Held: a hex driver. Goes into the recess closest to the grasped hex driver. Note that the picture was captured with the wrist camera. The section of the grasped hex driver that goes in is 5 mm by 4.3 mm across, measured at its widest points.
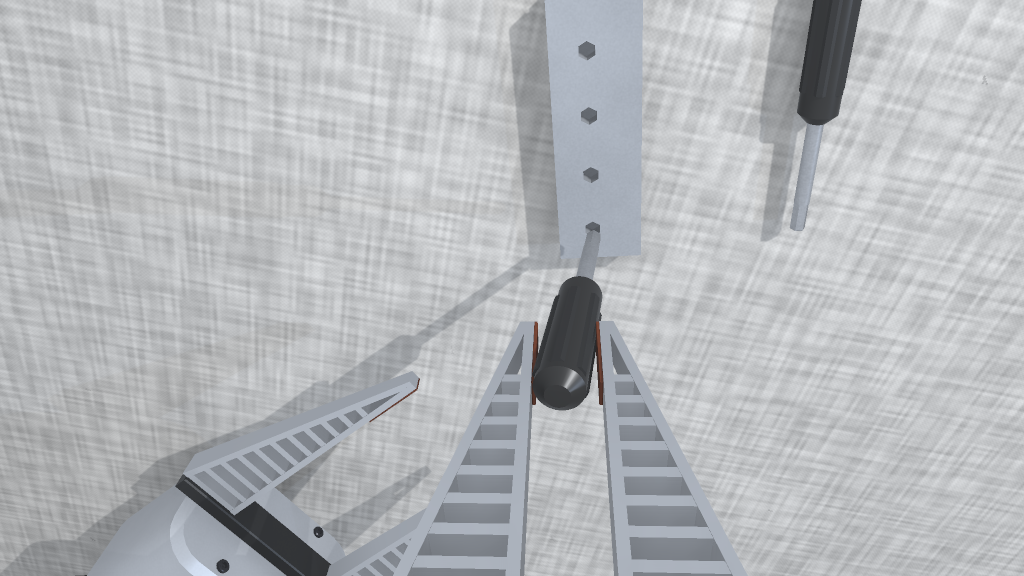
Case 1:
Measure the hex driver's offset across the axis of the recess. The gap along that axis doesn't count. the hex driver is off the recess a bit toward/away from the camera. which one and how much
toward, 3 mm

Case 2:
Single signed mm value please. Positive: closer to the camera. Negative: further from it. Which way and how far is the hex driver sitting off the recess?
3

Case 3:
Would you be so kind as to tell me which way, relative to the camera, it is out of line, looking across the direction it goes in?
Toward the camera

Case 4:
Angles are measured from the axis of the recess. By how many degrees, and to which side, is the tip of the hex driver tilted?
7° to the right

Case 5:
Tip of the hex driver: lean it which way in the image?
Left

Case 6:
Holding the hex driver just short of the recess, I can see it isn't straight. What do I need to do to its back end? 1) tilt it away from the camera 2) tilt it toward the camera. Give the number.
1

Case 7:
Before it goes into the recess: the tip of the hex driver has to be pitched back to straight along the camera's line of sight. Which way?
Toward the lens
